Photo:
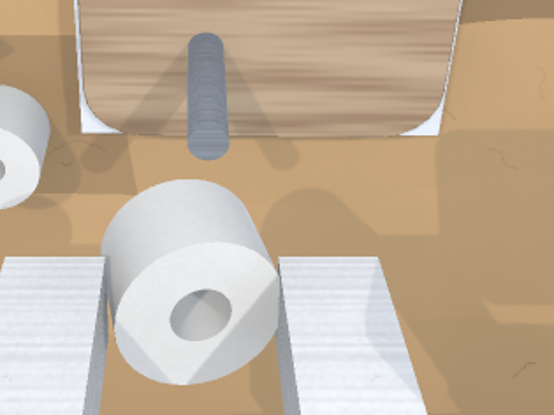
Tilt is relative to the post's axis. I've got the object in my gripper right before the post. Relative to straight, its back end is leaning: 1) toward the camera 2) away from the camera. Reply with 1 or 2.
1
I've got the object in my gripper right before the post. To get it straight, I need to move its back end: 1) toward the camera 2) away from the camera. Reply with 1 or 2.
2
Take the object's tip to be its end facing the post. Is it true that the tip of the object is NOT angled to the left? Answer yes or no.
no
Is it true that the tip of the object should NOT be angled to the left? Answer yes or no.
yes
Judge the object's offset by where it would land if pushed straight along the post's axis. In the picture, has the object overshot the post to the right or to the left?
It has overshot to the left.
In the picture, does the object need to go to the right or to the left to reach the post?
It needs to go to the right.
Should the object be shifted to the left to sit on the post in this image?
No
